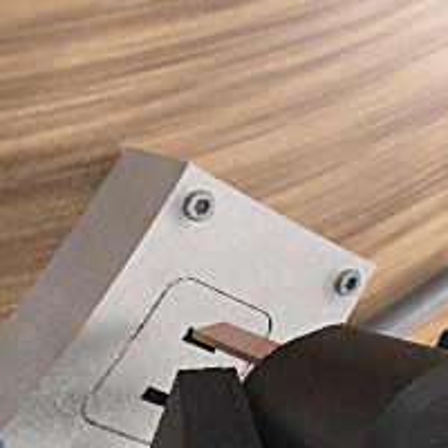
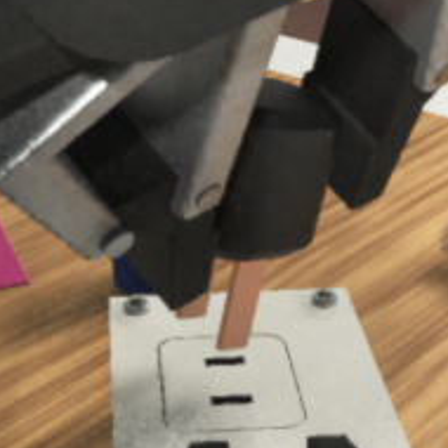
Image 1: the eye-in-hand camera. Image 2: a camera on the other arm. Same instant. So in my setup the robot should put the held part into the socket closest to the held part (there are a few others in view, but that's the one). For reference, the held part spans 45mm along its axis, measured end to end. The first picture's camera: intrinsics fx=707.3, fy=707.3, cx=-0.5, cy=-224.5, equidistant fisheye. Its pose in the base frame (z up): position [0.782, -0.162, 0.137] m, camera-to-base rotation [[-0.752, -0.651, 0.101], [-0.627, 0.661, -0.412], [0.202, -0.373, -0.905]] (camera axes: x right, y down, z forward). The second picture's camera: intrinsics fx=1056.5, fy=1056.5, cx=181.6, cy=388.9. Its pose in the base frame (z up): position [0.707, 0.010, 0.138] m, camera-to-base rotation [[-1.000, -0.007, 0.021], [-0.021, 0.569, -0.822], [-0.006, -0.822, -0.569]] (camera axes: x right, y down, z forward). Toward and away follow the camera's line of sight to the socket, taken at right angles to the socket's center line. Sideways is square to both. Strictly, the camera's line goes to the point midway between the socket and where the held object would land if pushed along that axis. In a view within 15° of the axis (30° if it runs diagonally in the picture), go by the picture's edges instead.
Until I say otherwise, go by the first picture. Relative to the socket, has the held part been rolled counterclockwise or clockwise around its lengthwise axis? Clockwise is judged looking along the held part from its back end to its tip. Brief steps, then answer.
Across its tip, its midline runs from (197, 398) to (207, 324)
Matched to the socket, that would run from (179, 398) to (224, 325)
So it's rolled about 31° counterclockwise
=> counterclockwise
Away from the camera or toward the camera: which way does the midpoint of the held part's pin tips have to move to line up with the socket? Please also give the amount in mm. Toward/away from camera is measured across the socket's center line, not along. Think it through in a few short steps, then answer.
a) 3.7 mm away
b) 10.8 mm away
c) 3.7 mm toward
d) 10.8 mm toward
The first picture: tip at (202, 362), socket at (181, 369)
The second picture: tip at (210, 333), socket at (228, 380)
Let g be the gap along the axis, d the offset away from the first picture's camera, and s the offset to the right in the first picture
s ≈ 3.1 mm
In the first picture it looks 1.6 mm out along the axis: 0.59 g + 0.81 d - 0.02 s = 1.6
In the second picture it looks 8.5 mm out along the axis: 0.83 g - 0.05 d + 0.56 s = 8.5
Solving: g = 7.9 mm, d = -3.7 mm
=> a
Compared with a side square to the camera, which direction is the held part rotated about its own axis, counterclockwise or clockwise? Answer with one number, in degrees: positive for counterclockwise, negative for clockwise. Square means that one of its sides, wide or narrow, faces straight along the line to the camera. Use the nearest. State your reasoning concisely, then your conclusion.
Across its tip, its midline runs from (197, 398) to (207, 324)
Square to the camera, that would run from (177, 397) to (225, 326)
So it's rolled about 35° counterclockwise
=> 35
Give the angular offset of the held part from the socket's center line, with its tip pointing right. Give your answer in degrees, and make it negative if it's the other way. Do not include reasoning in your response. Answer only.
-7
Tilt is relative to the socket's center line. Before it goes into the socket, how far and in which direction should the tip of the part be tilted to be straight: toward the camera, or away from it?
10° away from the camera
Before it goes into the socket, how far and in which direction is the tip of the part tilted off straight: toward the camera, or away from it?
10° toward the camera
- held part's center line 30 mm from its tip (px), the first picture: (344, 424)
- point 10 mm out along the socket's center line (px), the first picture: (208, 391)
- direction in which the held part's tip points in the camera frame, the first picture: [-0.40, 0.31, 0.86]
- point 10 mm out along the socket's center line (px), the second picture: (229, 333)
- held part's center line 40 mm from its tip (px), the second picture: (256, 118)
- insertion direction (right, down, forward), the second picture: [0.01, 0.82, 0.57]
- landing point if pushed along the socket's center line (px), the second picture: (209, 369)
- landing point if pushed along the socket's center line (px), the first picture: (181, 346)
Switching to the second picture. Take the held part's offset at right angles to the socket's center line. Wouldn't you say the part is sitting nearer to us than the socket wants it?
No
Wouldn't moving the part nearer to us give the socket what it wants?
Yes
